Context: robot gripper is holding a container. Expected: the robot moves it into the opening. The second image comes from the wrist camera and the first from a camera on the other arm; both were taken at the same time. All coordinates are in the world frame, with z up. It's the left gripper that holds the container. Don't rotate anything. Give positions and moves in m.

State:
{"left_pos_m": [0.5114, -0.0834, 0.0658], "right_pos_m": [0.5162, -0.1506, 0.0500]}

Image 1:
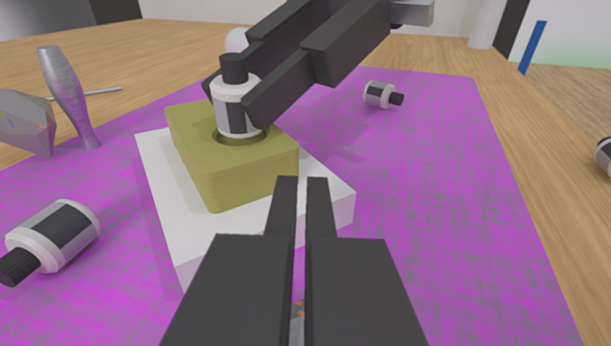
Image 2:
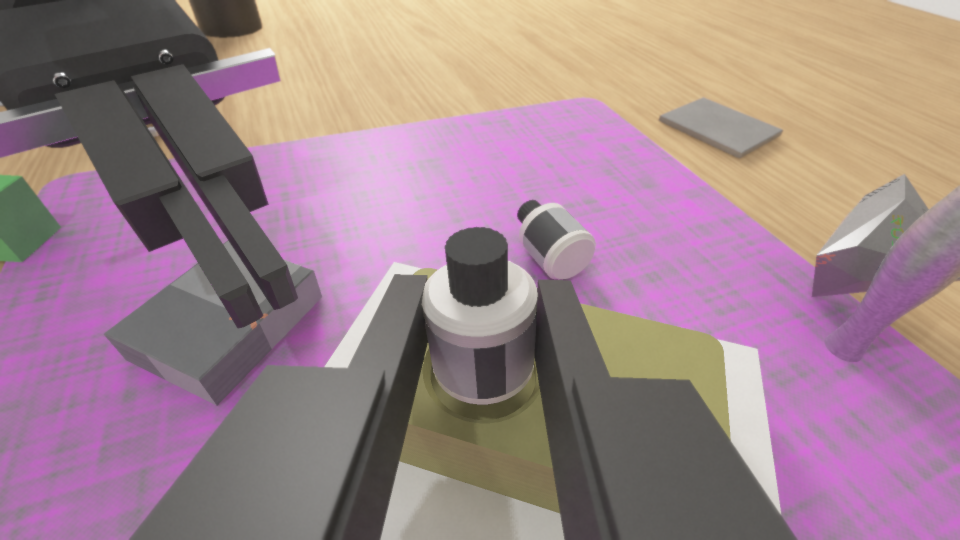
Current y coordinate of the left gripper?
-0.0834 m
